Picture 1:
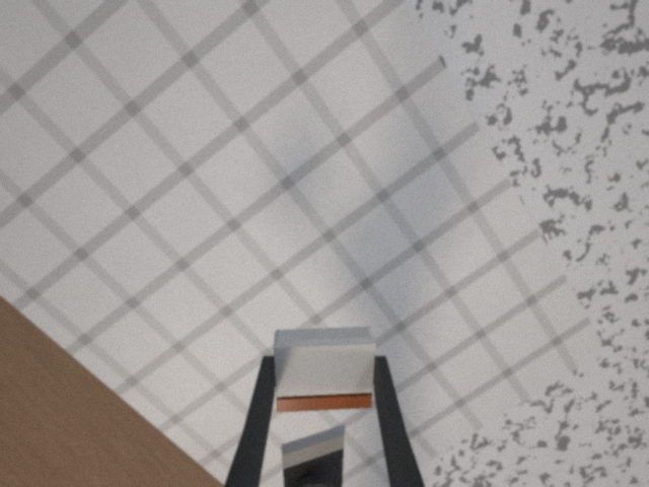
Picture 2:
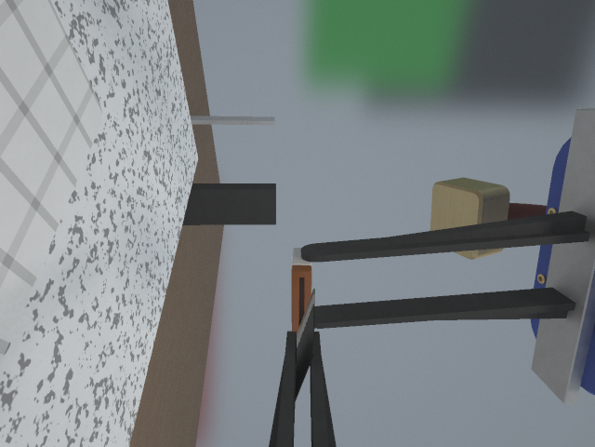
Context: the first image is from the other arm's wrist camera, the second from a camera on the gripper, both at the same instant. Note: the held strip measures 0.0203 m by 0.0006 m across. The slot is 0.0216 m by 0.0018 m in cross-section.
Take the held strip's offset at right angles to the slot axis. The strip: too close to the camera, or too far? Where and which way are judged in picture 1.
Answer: Too close
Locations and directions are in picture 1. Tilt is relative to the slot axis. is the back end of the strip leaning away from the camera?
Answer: yes
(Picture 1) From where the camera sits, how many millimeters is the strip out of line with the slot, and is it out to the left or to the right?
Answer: 3.0 mm, to the left
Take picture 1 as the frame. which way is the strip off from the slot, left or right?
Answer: left
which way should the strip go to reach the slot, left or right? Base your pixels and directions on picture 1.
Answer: right
